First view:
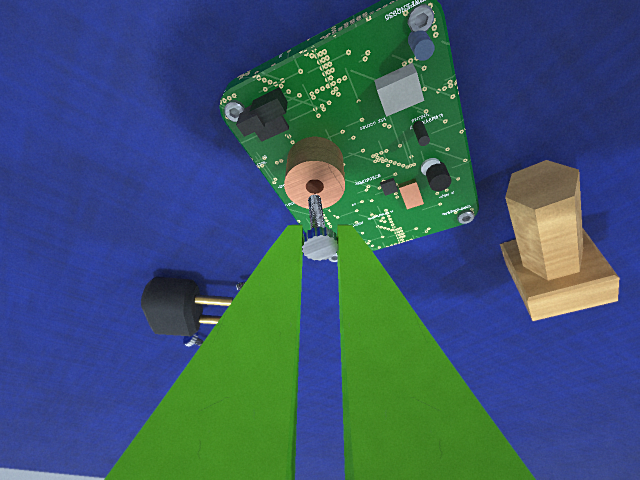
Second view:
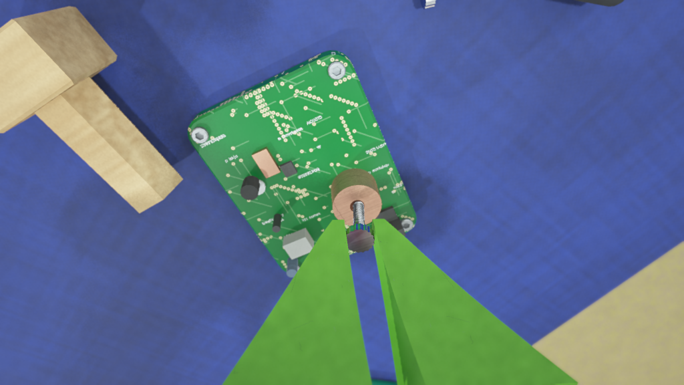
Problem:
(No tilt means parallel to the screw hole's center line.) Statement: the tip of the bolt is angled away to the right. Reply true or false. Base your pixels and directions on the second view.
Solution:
true
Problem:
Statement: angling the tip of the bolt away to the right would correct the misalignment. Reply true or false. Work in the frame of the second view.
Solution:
false
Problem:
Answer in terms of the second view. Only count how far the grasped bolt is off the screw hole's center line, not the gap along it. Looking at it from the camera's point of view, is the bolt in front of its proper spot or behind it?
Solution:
front
